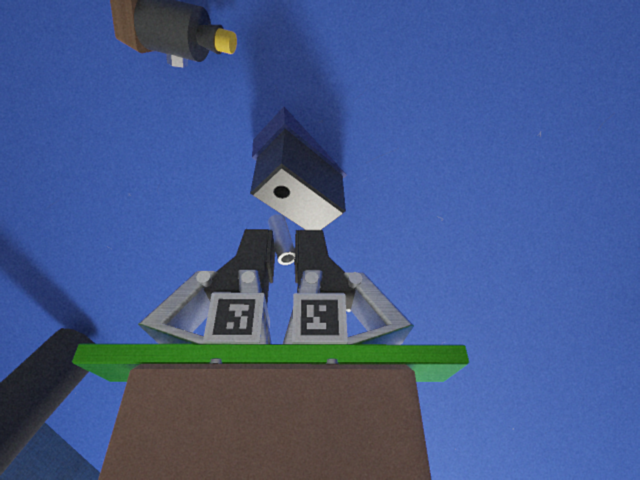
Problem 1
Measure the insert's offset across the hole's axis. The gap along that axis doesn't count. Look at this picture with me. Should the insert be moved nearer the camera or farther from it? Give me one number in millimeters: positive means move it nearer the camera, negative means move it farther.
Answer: -4 mm
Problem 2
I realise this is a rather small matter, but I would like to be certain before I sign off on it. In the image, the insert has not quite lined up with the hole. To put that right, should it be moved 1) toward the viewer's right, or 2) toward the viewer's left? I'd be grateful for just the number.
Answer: 1
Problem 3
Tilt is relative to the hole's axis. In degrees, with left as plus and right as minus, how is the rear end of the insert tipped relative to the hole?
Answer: -15°
